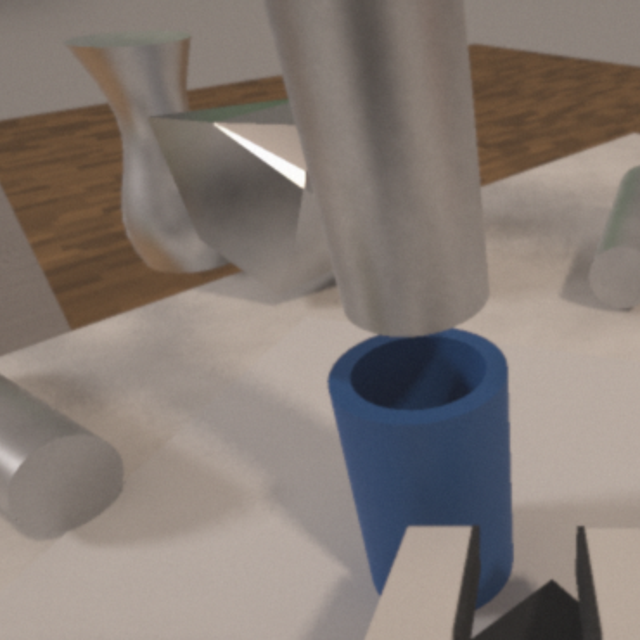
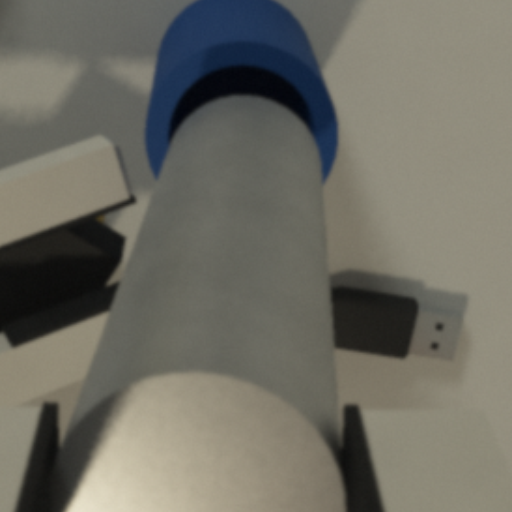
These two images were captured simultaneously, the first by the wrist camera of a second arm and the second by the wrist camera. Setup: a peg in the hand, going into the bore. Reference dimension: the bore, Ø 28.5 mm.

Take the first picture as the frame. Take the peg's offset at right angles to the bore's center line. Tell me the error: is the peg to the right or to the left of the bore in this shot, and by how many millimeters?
To the right, 1 millimeter
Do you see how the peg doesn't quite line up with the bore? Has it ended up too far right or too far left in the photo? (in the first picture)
It's ended up too far right.
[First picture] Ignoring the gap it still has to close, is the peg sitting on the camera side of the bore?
Yes
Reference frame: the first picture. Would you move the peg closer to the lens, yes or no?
No
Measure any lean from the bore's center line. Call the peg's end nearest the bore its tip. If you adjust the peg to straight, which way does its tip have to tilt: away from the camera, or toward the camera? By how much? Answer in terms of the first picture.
Toward the camera, 3 degrees
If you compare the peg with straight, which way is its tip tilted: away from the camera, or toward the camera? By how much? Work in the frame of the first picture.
Away from the camera, 3 degrees
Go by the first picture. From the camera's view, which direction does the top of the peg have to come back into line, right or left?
Right
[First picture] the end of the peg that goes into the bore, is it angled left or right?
right
